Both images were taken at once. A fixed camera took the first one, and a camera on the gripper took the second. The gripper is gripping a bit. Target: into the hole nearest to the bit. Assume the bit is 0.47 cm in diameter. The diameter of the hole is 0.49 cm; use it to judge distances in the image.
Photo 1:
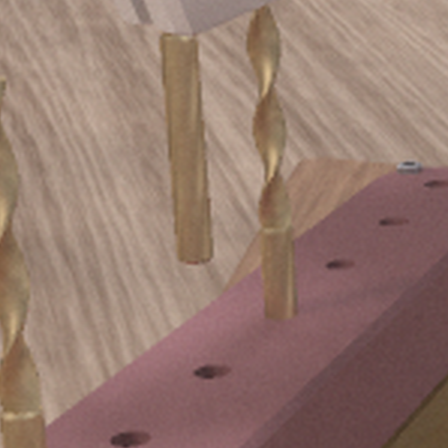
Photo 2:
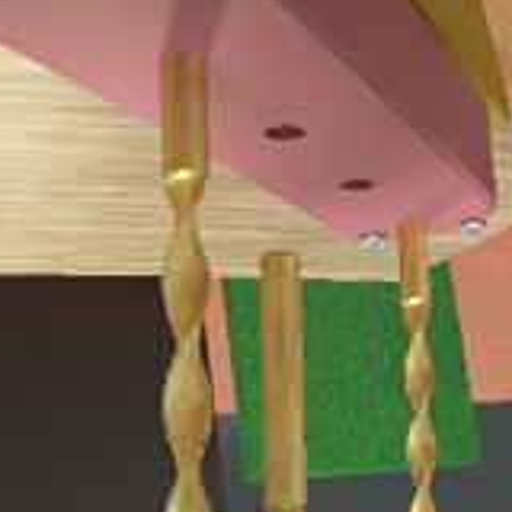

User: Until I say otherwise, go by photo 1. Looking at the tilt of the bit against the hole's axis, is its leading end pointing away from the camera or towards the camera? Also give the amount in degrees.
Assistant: 0 deg
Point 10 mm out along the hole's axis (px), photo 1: (206, 298)
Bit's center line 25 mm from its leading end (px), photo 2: (284, 471)
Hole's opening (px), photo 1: (212, 371)
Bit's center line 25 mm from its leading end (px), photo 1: (180, 67)
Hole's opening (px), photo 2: (284, 133)
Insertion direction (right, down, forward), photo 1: [0.04, 0.96, 0.28]

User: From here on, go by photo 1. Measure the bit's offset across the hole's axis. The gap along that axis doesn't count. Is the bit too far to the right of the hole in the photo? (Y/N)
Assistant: N
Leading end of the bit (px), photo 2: (279, 254)
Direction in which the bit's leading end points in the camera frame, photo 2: [0.00, -0.99, 0.13]
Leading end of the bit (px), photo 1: (195, 259)

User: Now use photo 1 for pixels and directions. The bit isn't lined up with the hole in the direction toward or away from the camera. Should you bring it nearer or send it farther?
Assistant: Nearer

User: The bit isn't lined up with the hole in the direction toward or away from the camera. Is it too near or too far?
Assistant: Too far
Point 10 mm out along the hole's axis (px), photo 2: (288, 212)
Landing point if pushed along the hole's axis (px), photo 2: (274, 134)
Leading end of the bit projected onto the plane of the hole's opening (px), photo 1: (204, 370)
